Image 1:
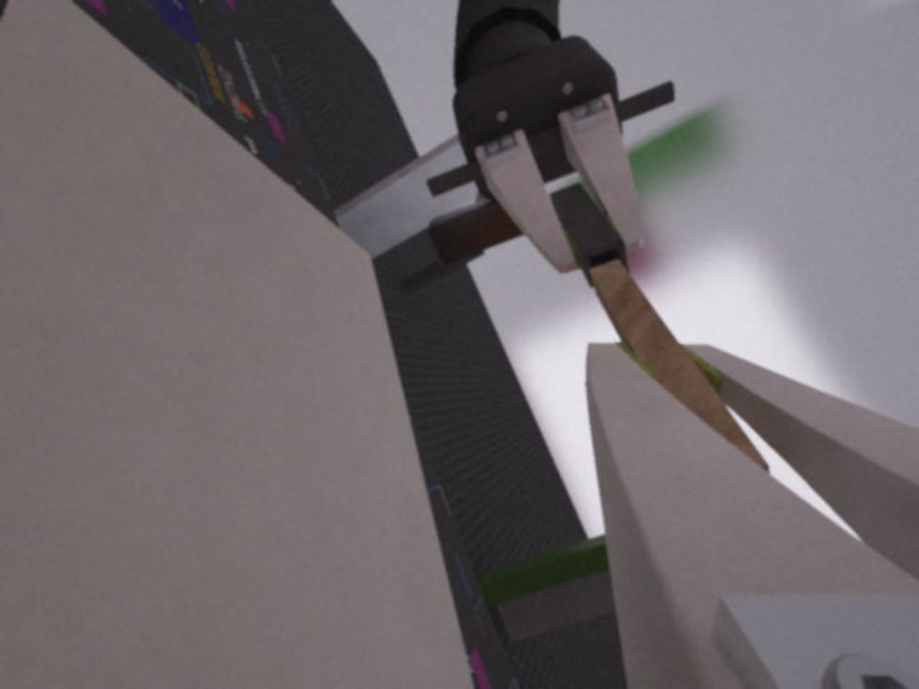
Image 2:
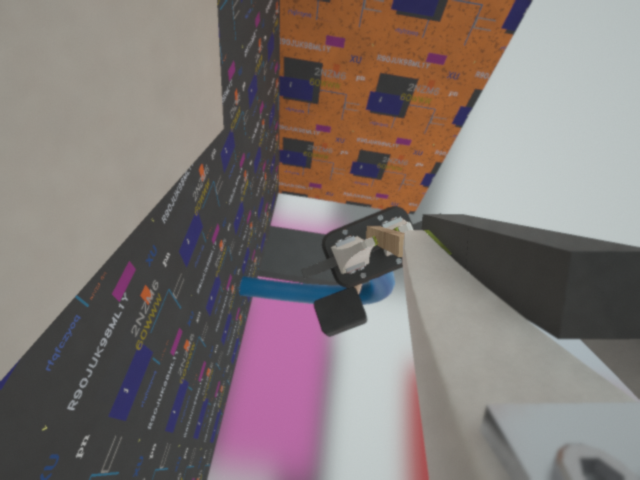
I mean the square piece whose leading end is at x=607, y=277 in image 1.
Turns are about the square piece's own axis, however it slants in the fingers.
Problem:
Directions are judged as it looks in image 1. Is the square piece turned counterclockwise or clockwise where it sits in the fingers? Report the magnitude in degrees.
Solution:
Counterclockwise, 23 degrees

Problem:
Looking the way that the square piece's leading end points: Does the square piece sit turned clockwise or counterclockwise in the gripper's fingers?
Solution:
Counterclockwise

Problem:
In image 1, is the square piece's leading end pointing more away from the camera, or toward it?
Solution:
Away

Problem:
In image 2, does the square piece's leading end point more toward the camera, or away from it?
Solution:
Toward

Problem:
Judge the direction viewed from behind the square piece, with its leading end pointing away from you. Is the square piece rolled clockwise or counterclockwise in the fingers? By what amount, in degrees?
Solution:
Counterclockwise, 23 degrees
